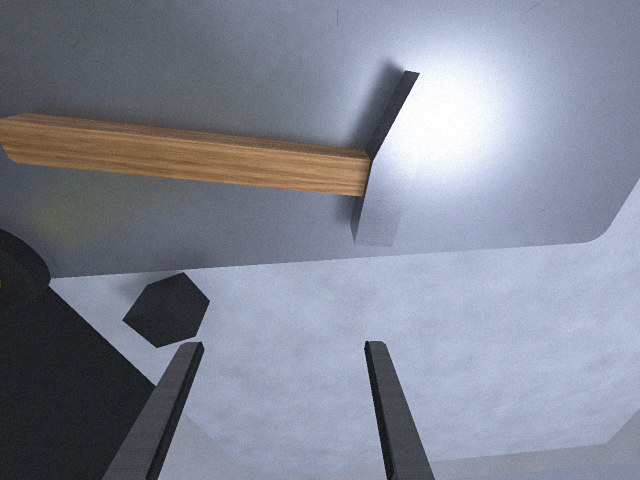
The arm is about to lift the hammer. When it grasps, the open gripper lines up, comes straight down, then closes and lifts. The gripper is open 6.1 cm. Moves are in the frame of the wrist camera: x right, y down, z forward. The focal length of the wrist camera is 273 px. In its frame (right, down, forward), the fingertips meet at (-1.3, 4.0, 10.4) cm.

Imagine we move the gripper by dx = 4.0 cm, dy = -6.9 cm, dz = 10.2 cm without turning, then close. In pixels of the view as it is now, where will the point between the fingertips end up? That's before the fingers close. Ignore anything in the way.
(355, 201)

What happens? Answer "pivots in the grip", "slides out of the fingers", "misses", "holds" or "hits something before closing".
hits something before closing

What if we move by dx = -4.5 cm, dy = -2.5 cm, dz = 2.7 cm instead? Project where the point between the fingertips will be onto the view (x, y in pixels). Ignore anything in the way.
(198, 271)

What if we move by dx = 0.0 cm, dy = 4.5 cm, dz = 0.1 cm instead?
(285, 459)

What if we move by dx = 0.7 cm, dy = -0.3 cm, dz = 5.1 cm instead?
(307, 305)

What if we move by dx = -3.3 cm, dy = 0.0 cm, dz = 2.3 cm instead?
(220, 325)

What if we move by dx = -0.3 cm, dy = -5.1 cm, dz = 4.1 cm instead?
(289, 220)

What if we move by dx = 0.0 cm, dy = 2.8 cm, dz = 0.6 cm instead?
(286, 409)

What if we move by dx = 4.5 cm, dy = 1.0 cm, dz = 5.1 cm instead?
(375, 328)
